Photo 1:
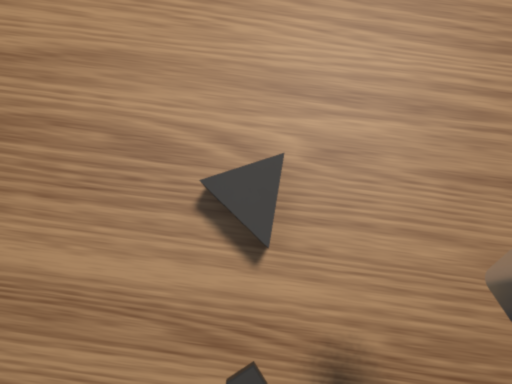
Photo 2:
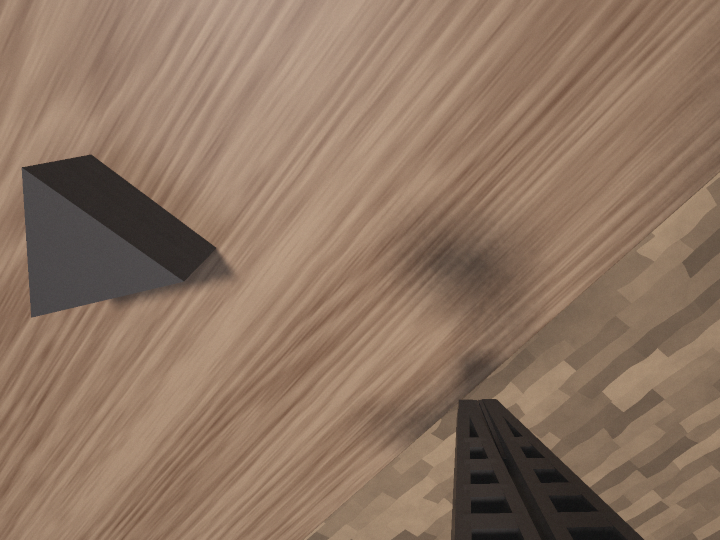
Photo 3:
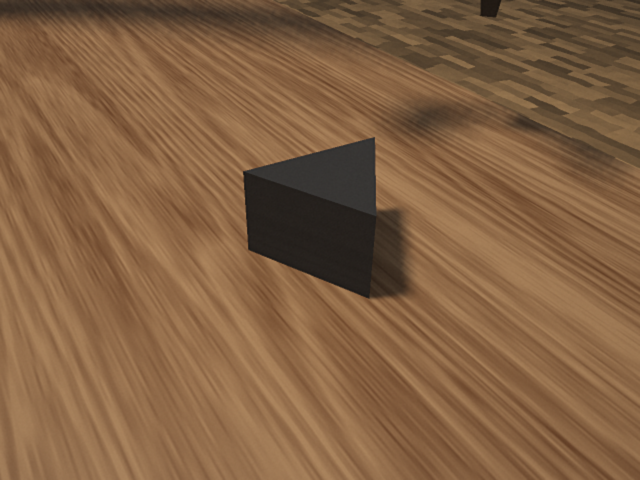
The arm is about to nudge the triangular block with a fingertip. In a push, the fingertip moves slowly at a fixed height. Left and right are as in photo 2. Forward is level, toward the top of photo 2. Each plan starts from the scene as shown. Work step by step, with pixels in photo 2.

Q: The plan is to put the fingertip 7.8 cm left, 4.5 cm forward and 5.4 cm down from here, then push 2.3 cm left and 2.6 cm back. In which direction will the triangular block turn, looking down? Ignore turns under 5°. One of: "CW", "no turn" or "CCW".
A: Center of mass: (110, 242)
Path: (241, 213) to (191, 277)
Looking along the push, its line passes 2.8 cm left of the center of mass.
Pushing on the left turns it clockwise.
Answer: CW

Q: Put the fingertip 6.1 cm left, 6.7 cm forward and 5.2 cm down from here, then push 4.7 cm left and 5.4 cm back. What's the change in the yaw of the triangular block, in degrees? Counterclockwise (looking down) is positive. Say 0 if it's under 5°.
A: Center of mass: (110, 242)
Path: (283, 155) to (174, 293)
Looking along the push, its line passes 2.7 cm left of the center of mass.
Pushing on the left turns it clockwise.
Answer: -57

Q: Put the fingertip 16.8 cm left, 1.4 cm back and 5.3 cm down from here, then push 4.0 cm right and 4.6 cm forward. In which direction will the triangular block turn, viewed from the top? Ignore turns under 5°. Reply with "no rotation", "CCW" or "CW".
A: Center of mass: (110, 242)
Path: (44, 350) to (115, 249)
The line of the push goes through the center of mass.
The fingertip meets that side 34° from head-on, so it slides along it, and the force ends up left of the center of mass.
That turns it clockwise.
Answer: CW

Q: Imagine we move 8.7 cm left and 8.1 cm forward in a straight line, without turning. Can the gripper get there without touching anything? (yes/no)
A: Path of the gripper's tip: (476, 408) to (121, 116)
Height above the table: 5.9 cm to 5.9 cm
Nothing is in the way.
Answer: yes
